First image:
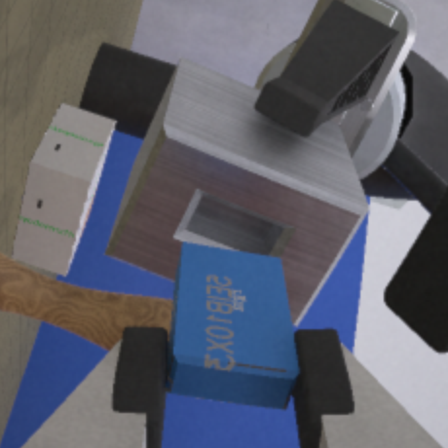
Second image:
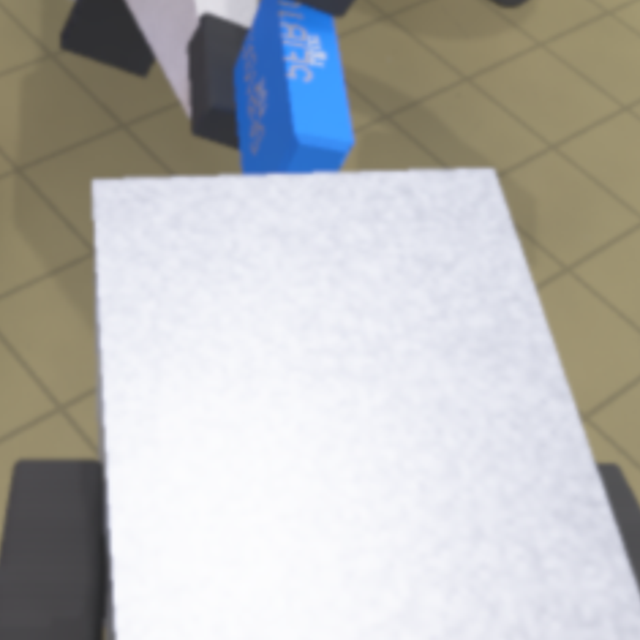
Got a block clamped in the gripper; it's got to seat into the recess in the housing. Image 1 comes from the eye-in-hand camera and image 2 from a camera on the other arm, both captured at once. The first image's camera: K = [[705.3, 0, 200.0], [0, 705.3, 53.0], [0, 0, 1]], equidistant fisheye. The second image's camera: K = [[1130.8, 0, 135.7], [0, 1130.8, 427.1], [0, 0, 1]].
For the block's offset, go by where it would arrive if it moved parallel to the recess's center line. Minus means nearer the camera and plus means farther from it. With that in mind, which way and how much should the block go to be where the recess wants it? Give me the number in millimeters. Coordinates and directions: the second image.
-6.1 mm
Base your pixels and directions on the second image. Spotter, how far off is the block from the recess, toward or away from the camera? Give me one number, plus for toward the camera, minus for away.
-6.1 mm
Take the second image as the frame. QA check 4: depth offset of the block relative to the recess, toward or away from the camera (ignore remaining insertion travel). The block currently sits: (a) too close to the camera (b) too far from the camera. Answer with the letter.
b
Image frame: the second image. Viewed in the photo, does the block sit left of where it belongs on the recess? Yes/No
No
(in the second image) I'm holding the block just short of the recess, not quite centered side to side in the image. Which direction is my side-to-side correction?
Leftward.
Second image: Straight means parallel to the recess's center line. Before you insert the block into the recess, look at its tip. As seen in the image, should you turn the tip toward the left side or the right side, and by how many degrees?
The right side, 3 degrees
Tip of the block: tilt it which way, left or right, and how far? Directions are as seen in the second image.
3° to the right
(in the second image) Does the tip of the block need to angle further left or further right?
Further right
